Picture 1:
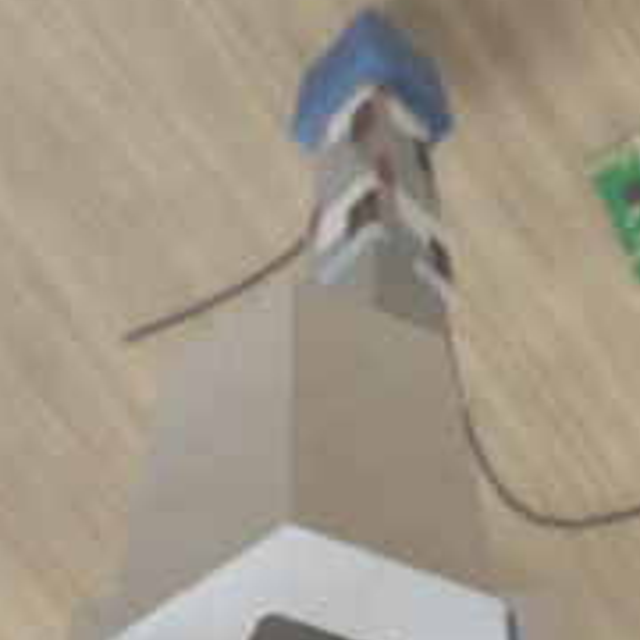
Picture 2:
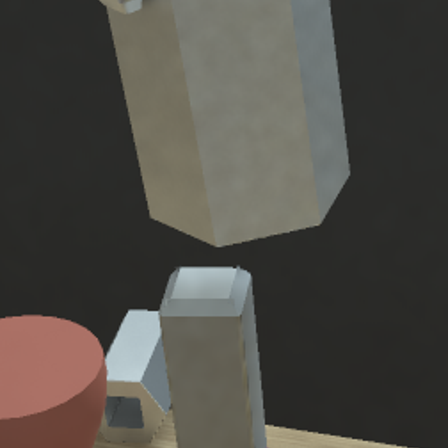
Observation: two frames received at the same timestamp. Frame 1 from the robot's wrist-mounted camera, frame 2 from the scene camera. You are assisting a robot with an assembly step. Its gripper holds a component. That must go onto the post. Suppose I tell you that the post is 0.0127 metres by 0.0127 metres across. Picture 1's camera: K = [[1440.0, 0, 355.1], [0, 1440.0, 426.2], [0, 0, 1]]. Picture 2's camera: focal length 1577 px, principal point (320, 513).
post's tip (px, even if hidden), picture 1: (381, 413)
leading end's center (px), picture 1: (312, 423)
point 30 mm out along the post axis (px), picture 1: (386, 552)
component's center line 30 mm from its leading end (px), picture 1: (315, 606)
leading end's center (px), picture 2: (251, 197)
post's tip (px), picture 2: (204, 283)
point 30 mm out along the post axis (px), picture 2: (182, 99)
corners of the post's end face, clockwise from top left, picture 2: (176, 264), (242, 265), (233, 301), (164, 301)
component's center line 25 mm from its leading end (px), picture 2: (224, 32)
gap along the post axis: 14.1 mm
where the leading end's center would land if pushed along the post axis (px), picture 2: (258, 280)
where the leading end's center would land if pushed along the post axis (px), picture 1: (316, 368)

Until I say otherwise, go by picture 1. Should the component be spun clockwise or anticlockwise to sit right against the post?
clockwise

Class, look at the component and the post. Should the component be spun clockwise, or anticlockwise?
clockwise

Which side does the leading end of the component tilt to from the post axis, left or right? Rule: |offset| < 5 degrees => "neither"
neither

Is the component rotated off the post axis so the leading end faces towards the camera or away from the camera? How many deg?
towards, 3.6 degrees

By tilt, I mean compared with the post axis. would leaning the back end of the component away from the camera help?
no

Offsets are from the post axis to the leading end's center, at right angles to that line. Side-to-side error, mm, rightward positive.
-6.8 mm

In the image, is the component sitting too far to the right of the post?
No

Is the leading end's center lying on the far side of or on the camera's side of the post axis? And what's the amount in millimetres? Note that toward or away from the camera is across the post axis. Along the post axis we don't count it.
camera's side, 4.8 mm

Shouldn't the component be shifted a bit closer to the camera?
No
